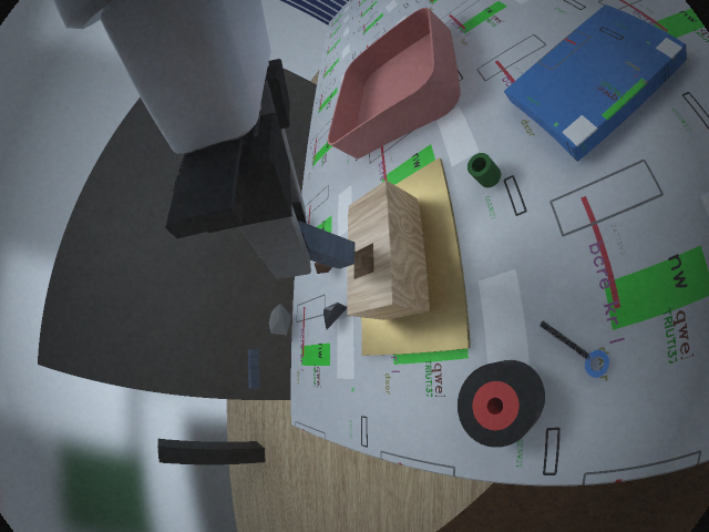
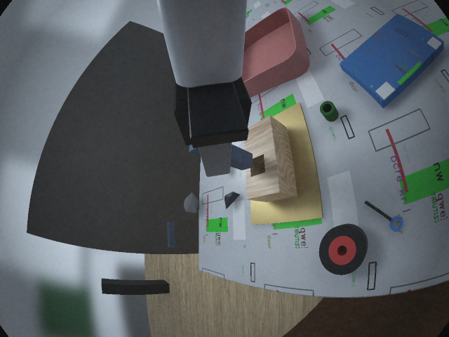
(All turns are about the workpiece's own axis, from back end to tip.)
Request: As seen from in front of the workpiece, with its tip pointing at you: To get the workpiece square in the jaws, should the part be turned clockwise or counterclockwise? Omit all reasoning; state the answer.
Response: Clockwise
